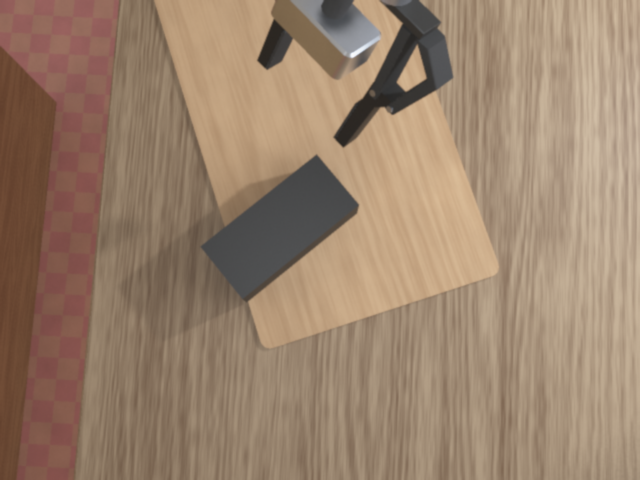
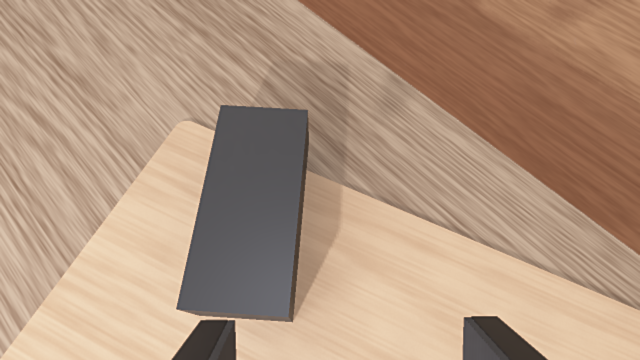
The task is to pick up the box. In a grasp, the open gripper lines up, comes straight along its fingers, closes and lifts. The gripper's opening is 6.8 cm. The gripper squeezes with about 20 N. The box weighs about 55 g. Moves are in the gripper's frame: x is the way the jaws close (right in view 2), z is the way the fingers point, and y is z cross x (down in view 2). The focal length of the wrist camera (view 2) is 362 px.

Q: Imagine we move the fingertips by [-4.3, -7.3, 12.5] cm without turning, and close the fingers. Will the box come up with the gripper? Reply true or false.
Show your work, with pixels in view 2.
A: Open fingertips: [207, 125] and [316, 125]
Their height above the table: 2.2 cm
Way in: clear.
The fingers overlap it by 2.1 cm from their tips.
Width at the pads: 5.2 cm
Once gripped, the pads press on it head-on.
Weight: about 55 g
Center of mass: [255, 209]
The pads can hold that.
Answer: true

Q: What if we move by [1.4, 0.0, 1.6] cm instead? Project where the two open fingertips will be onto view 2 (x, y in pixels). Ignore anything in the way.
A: [286, 319] and [482, 316]

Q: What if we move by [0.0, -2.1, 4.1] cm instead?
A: [256, 241] and [422, 239]

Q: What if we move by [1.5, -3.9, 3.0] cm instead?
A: [289, 202] and [471, 201]
